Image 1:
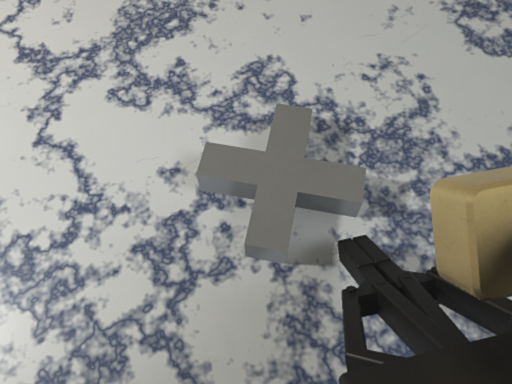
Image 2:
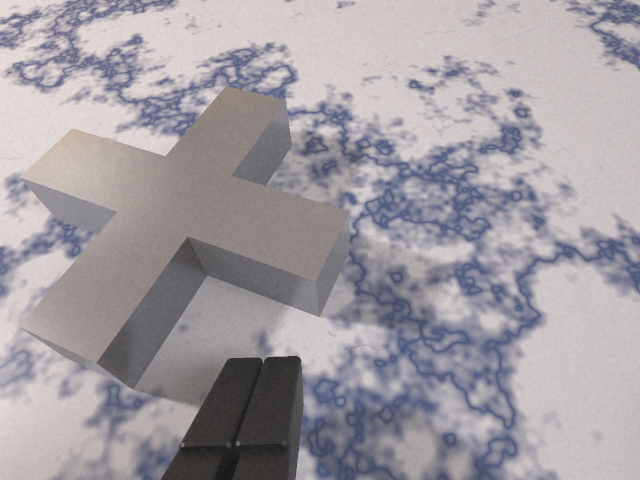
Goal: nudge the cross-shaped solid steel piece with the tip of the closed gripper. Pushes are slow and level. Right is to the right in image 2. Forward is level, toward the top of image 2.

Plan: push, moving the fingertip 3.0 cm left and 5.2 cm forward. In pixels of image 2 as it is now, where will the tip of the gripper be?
[182, 222]

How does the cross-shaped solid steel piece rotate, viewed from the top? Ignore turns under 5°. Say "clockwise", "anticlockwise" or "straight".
straight
